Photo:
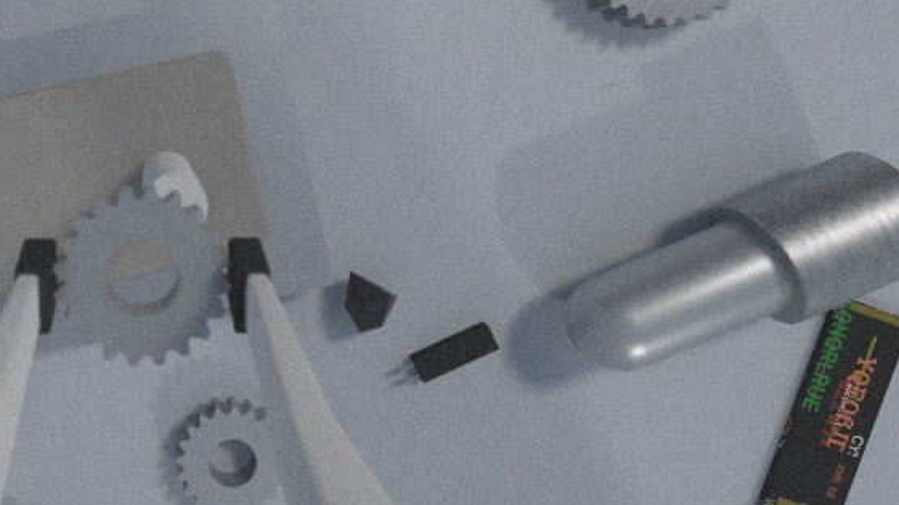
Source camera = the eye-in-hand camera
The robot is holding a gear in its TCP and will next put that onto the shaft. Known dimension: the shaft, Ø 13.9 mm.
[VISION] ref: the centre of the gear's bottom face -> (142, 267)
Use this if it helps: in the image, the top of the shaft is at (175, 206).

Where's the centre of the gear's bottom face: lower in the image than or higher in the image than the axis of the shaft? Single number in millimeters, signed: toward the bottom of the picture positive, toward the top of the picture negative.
10.1
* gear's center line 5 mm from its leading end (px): (142, 273)
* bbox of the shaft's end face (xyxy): [143, 173, 207, 238]
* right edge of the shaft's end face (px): (207, 206)
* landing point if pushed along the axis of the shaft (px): (142, 253)

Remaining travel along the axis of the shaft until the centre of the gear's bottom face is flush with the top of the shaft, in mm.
Hard to tell when looking along the axis: about 0 to 19 mm. A look from the side would help.
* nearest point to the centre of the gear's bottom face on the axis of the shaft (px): (178, 216)
